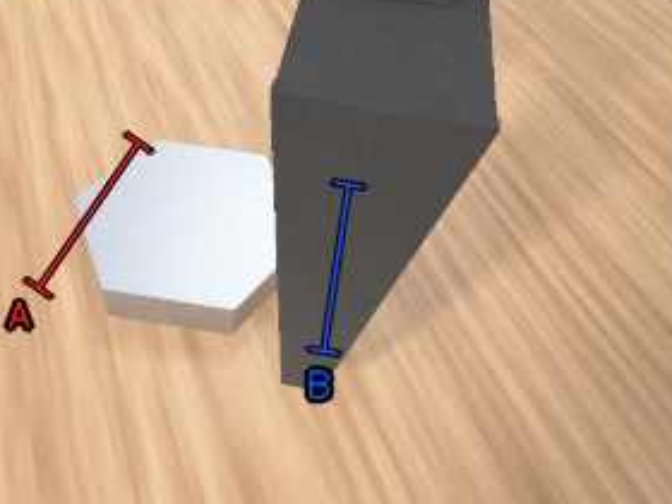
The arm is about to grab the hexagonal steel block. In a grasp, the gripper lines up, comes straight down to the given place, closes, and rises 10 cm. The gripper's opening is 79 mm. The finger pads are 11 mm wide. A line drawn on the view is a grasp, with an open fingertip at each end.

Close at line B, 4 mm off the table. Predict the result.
The fingers miss it, and close on air.
